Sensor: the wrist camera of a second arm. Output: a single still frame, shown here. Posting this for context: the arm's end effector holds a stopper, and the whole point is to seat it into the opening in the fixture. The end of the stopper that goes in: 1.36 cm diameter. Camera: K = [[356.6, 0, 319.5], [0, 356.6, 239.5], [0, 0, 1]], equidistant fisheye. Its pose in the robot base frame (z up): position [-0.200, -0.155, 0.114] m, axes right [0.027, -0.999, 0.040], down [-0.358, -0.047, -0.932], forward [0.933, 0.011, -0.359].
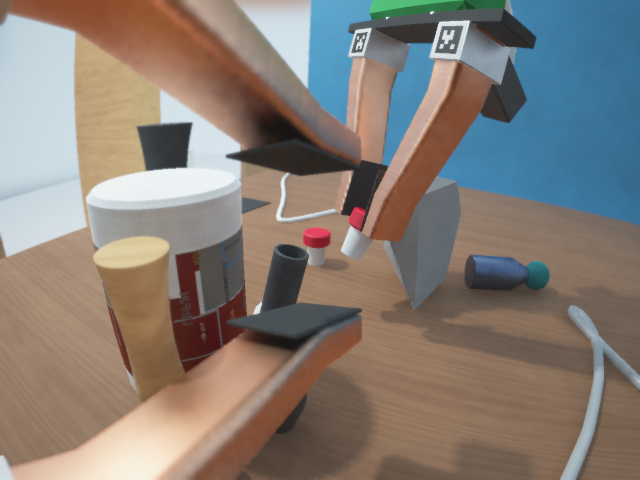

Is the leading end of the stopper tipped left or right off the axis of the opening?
left
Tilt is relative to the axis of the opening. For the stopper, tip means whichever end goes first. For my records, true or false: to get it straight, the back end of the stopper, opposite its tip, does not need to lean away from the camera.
True
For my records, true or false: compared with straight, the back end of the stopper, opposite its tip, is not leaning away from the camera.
False
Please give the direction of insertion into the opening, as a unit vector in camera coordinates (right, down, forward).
[-0.26, 0.90, 0.35]
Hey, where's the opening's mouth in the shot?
(291, 251)
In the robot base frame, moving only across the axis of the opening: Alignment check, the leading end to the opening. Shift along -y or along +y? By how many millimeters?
29 mm +y
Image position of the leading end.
(350, 254)
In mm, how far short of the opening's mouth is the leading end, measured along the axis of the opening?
1 mm
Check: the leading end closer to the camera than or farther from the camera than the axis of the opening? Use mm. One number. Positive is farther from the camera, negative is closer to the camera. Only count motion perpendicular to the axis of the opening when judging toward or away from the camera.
14
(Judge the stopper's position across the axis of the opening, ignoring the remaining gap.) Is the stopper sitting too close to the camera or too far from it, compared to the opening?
Too far
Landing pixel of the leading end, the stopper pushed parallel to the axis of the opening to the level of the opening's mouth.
(350, 257)
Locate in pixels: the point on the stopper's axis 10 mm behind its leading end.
(359, 238)
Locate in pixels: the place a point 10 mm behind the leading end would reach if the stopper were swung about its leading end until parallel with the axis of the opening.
(356, 237)
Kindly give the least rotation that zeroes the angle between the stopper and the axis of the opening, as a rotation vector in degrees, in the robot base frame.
[-11, -5, -1]
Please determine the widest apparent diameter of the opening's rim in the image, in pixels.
29
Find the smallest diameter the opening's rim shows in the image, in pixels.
12
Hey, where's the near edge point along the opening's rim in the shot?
(289, 256)
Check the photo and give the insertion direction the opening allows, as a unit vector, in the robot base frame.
[0.00, 0.22, -0.98]
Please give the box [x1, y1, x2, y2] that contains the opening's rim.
[277, 244, 305, 258]
